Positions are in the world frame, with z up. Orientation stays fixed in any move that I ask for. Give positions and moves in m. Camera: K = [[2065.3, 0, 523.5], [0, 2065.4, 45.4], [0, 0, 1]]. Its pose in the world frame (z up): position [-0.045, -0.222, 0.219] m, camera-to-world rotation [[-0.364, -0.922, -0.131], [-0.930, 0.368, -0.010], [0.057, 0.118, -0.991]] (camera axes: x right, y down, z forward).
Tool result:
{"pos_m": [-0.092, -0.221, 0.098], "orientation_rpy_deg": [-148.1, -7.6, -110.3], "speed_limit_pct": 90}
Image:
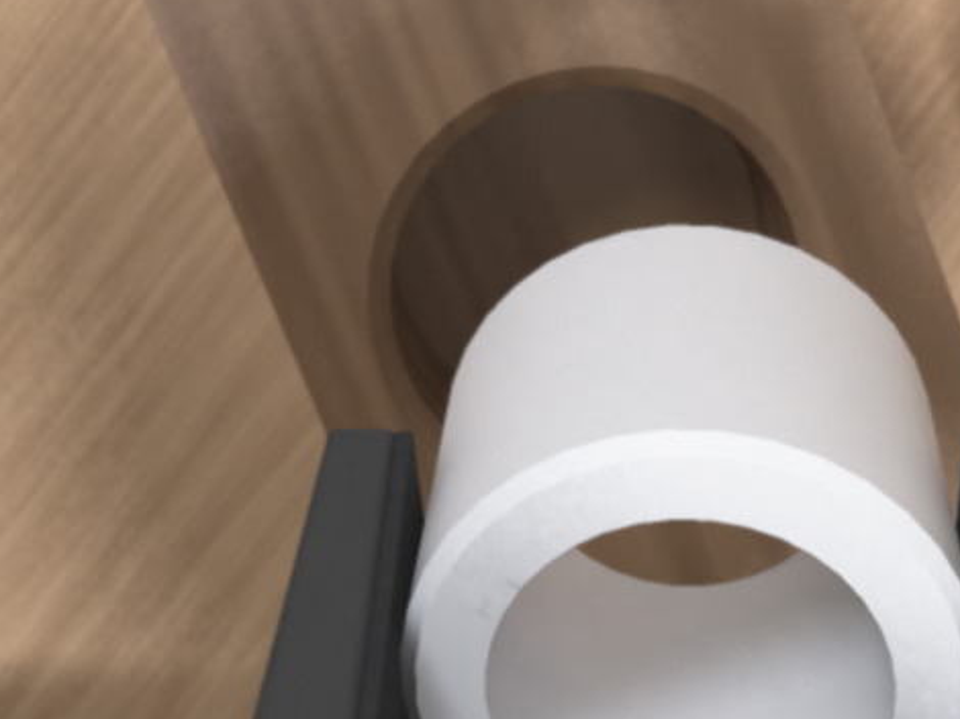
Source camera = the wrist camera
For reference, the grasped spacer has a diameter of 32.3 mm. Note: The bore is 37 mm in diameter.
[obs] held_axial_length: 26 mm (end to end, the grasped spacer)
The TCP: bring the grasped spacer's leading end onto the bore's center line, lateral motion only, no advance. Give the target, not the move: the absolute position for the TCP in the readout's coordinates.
[-0.092, -0.219, 0.098]
